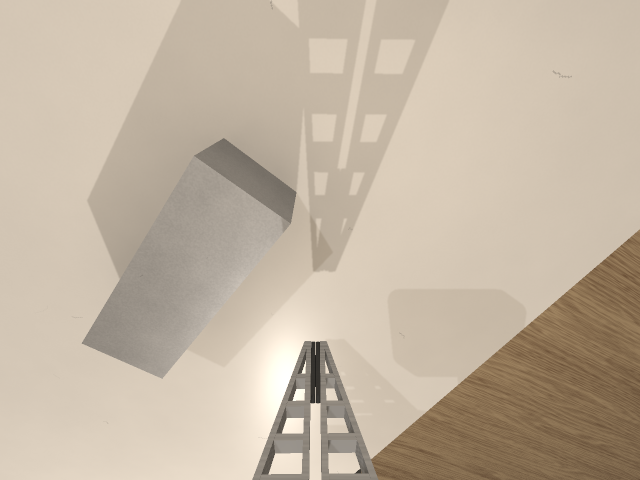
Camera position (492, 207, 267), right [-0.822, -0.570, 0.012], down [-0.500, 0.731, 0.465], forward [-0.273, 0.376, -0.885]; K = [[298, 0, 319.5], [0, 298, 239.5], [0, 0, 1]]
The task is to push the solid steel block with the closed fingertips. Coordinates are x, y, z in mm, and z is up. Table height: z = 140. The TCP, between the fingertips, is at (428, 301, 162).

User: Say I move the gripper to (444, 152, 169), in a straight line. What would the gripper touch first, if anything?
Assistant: Nothing

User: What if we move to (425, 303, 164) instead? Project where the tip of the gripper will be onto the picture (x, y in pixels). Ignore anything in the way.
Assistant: (317, 354)

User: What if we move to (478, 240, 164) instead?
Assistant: (295, 193)

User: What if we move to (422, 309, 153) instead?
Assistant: (315, 346)
